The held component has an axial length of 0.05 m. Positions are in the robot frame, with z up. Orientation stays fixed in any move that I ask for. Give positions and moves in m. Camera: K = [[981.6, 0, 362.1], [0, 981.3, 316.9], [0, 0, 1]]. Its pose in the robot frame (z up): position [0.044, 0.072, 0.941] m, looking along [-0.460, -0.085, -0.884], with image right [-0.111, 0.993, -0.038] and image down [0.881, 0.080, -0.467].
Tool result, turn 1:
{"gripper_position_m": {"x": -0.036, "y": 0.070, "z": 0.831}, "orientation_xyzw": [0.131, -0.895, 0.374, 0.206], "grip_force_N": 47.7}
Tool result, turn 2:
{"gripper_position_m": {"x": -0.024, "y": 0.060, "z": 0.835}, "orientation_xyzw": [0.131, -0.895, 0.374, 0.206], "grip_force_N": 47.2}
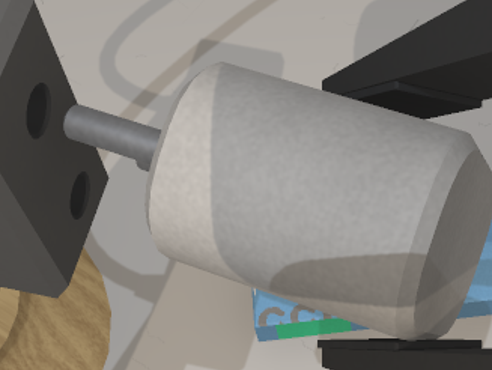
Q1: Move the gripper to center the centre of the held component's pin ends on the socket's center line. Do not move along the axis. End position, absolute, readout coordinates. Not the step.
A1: {"x": -0.016, "y": 0.060, "z": 0.841}
